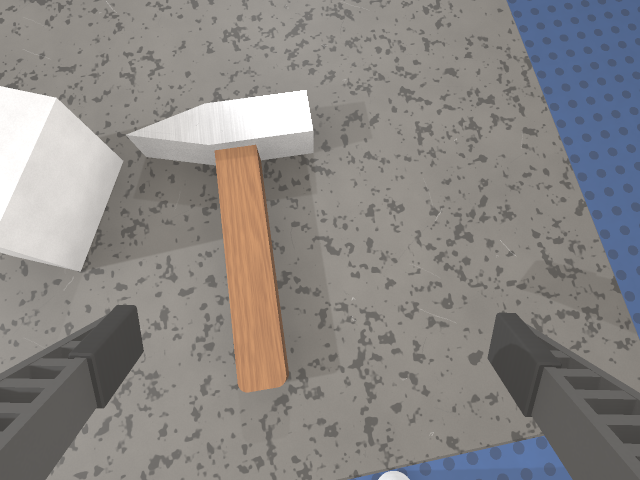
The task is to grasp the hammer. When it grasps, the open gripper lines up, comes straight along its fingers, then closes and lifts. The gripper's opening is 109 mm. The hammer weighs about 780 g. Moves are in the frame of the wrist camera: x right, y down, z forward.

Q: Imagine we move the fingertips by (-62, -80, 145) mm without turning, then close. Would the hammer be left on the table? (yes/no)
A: no
